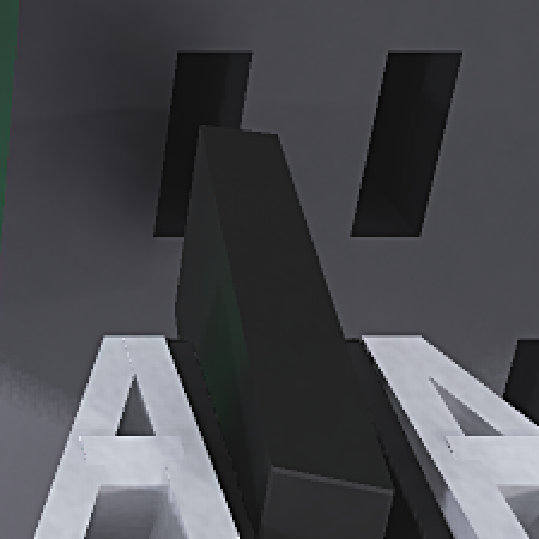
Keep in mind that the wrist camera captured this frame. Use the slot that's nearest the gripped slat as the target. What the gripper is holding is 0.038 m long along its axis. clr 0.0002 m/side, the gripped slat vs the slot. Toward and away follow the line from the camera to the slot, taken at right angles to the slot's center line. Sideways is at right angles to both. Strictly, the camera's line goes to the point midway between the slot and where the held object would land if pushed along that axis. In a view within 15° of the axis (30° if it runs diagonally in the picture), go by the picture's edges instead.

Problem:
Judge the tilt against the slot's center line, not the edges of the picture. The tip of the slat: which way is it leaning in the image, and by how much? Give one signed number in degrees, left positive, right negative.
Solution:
-11°
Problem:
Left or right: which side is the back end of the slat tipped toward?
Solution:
Left
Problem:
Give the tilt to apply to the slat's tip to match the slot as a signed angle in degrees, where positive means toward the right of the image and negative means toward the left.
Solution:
-11°
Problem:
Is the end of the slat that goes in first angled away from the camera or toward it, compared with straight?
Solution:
away
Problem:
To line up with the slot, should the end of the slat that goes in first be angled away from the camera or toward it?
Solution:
toward
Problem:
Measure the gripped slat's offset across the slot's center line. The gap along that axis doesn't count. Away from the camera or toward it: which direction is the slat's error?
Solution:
Away from the camera.
